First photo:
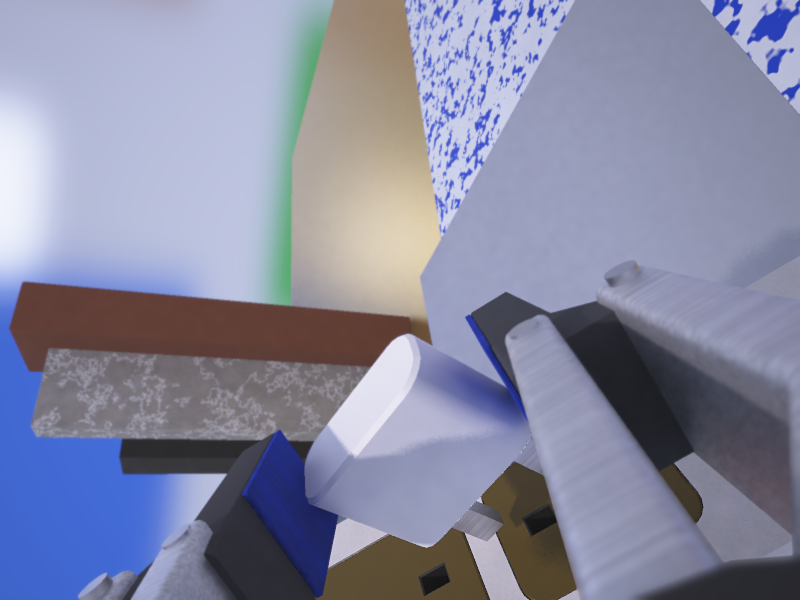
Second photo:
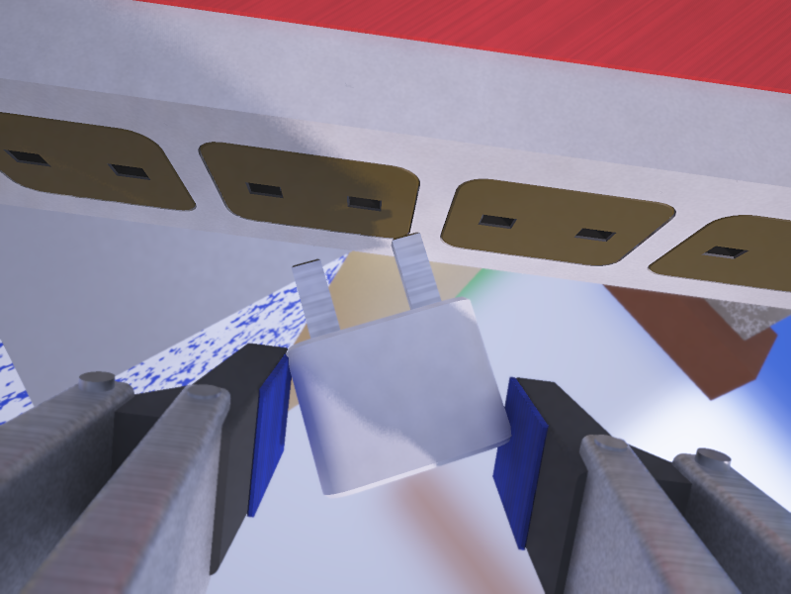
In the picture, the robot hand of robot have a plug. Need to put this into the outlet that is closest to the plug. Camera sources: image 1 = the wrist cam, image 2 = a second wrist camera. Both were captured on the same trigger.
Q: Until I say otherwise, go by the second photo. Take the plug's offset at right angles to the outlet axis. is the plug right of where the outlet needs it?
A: yes
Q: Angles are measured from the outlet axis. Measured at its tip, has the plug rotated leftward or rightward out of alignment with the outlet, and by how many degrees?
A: Leftward, 24°
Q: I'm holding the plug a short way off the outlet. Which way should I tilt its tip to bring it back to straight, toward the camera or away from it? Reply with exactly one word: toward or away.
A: away
